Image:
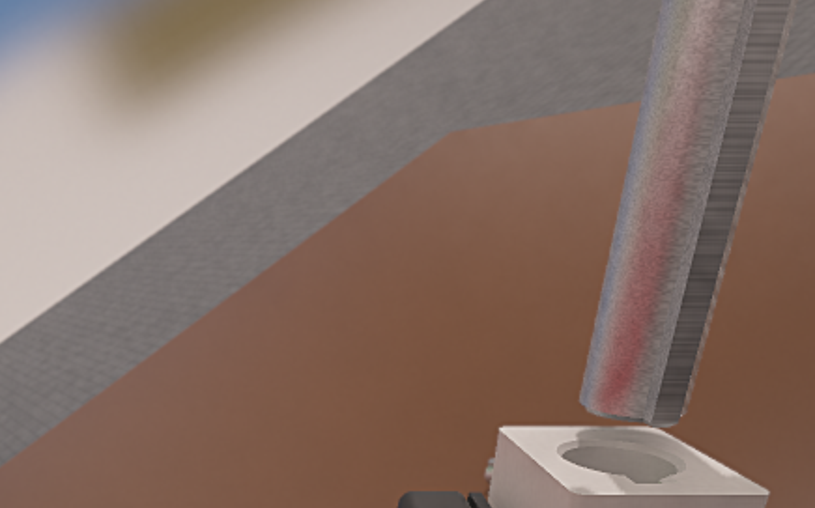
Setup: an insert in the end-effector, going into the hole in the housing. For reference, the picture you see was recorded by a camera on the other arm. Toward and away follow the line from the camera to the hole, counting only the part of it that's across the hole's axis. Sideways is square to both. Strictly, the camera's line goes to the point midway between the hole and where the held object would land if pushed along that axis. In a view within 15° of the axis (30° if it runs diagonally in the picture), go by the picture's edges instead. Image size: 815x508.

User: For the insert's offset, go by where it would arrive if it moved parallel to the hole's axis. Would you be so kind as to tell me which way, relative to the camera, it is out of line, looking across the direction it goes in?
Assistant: Away from the camera

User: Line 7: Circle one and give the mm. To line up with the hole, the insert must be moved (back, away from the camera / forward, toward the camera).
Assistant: Forward, toward the camera, 8.2 mm

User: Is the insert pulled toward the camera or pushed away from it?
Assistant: pushed
